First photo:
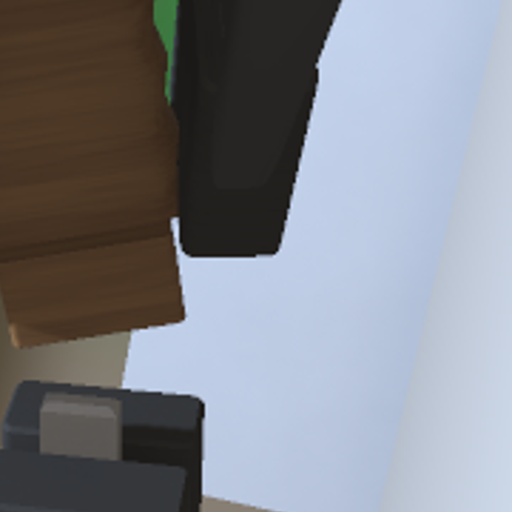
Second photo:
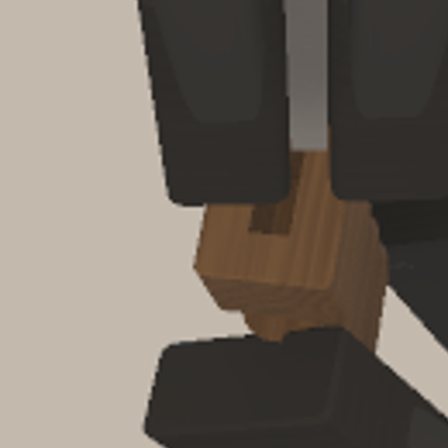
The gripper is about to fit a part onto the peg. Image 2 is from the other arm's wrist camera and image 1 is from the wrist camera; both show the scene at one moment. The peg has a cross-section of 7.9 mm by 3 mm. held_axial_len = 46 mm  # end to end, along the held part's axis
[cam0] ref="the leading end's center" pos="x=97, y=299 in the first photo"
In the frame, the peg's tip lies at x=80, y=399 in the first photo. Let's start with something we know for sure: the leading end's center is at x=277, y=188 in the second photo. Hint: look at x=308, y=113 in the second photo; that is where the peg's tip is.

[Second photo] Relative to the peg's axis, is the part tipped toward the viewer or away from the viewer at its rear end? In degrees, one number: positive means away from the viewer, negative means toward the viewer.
8
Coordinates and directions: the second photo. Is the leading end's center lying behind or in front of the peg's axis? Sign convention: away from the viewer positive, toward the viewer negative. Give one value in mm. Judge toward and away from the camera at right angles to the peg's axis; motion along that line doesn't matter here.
-1.2
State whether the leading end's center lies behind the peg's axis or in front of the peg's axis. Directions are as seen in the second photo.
in front
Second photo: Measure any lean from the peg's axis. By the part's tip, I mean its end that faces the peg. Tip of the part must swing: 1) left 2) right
2
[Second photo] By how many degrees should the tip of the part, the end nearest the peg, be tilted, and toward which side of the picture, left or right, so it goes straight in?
8° to the right
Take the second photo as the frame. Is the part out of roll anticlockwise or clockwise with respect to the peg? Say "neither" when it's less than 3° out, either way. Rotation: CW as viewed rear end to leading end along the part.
anticlockwise
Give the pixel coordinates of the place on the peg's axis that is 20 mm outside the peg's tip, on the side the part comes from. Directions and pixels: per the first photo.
x=79, y=226
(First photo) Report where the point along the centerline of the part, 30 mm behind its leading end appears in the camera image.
x=43, y=38
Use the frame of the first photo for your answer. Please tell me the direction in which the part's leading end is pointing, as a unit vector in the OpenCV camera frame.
[0.15, 0.83, 0.54]
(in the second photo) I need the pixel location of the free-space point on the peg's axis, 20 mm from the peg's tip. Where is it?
x=311, y=226
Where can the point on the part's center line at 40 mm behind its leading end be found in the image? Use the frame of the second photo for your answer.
x=339, y=320
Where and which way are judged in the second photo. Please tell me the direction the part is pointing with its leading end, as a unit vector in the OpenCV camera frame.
[-0.10, -0.39, -0.92]
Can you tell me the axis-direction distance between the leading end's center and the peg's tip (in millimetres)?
10.3 mm
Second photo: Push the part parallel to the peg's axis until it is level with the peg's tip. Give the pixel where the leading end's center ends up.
x=274, y=127
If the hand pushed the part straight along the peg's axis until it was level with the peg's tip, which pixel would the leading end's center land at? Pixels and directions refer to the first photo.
x=97, y=385
